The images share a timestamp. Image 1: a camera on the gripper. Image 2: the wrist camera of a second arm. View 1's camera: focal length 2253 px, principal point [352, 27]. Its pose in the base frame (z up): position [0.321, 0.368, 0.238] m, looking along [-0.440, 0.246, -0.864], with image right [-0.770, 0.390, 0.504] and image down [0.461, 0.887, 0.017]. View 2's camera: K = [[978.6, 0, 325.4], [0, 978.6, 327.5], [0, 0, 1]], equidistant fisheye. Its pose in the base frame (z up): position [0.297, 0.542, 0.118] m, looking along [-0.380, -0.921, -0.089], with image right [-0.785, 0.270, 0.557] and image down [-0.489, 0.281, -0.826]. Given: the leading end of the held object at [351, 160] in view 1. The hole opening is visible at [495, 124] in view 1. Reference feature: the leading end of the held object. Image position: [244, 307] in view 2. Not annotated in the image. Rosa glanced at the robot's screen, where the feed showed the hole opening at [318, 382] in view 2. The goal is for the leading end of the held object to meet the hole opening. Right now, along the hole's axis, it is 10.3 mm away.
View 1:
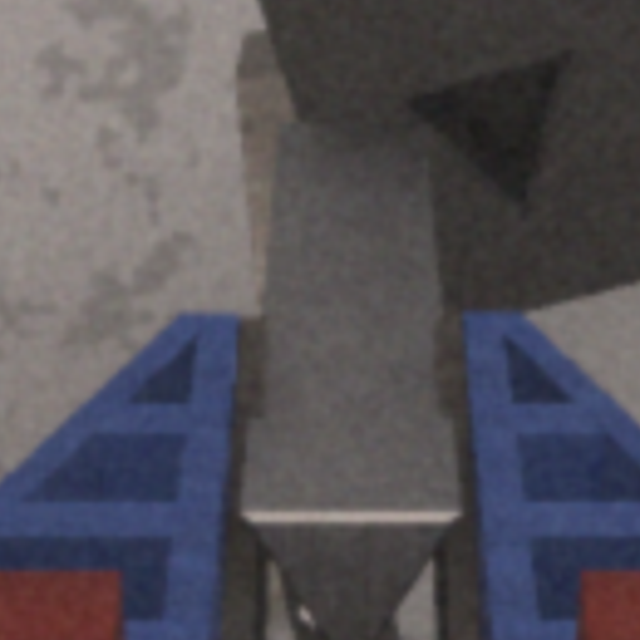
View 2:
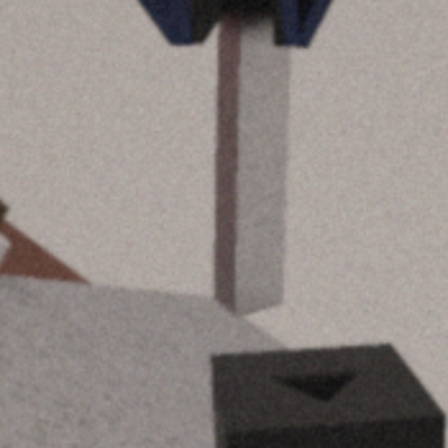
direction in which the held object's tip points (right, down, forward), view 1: [0.00, -0.27, 0.96]
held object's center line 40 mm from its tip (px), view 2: [250, 12]
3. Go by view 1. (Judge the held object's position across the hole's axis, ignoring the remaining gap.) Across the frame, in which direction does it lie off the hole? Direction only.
left
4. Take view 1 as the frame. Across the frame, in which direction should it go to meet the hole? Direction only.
right
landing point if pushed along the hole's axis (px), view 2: [246, 377]
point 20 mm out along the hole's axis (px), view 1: [500, 224]
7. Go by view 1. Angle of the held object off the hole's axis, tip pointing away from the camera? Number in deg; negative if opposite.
+1.1
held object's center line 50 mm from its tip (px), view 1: [351, 497]
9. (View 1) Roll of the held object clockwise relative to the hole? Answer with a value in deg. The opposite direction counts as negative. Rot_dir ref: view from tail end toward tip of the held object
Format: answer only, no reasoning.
+17.2
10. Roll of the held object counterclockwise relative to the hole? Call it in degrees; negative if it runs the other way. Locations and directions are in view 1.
-17.2
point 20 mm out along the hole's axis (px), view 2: [316, 240]
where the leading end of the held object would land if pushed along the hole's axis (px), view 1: [357, 113]
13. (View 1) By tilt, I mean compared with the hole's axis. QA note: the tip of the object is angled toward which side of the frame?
Left
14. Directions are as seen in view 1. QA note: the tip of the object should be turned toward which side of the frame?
Right
